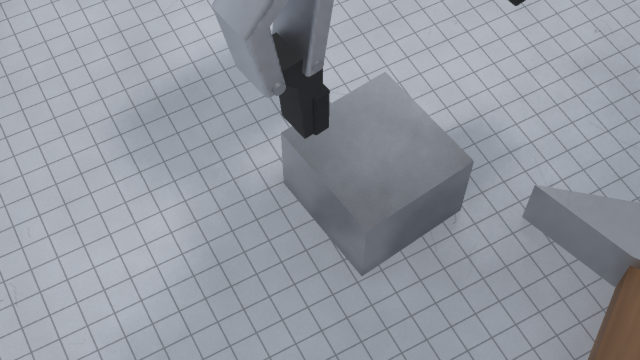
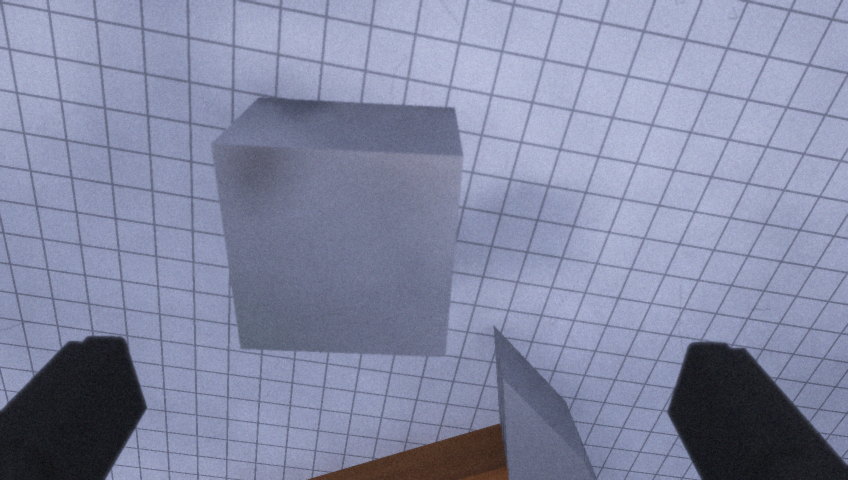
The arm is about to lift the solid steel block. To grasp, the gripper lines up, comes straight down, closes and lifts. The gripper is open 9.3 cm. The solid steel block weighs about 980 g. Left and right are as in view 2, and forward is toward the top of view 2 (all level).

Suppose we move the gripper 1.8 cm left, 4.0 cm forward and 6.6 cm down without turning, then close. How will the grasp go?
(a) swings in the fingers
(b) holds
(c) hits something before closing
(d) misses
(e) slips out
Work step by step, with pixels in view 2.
Open fingertips: (146, 57) and (529, 62)
Their height above the table: 1.7 cm
Way in: clear.
Between the pads: nothing. They close 0.7 cm to the side of it.
Answer: d
